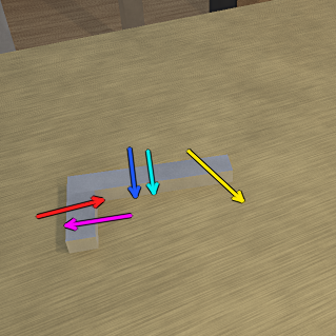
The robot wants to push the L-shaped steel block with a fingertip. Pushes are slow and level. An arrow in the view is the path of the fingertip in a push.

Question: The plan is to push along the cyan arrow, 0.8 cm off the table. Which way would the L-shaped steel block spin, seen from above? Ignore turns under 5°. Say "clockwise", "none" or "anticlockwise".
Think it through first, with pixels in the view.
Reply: The push goes from (148, 151) to (153, 192).
In the view, it goes mostly down.
The center of mass is at (134, 189).
The push's line passes right of the center of mass.
Pushing down, right of the center of mass, turns it clockwise.
Answer: clockwise
